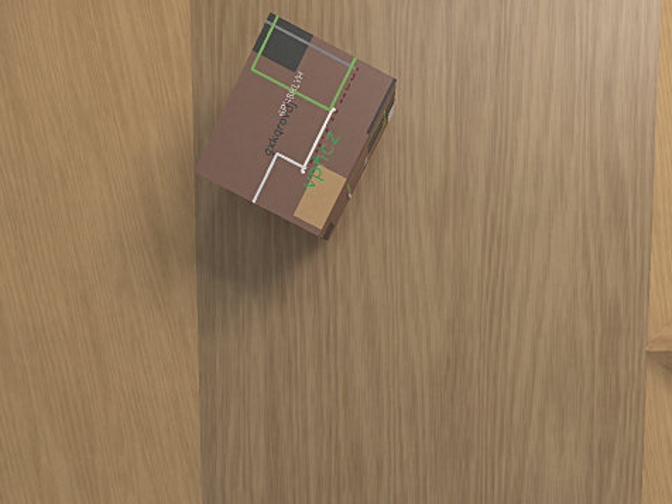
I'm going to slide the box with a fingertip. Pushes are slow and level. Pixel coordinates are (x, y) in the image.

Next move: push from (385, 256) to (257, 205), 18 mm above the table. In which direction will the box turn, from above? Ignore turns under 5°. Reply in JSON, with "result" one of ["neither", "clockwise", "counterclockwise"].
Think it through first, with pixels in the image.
In the image, it goes mostly left.
The center of mass is at (302, 139). Projected to the push's height, it's at (305, 144).
The push's line passes below the center of mass.
Pushing left, below the center of mass, turns it clockwise.
Answer: {"result": "clockwise"}
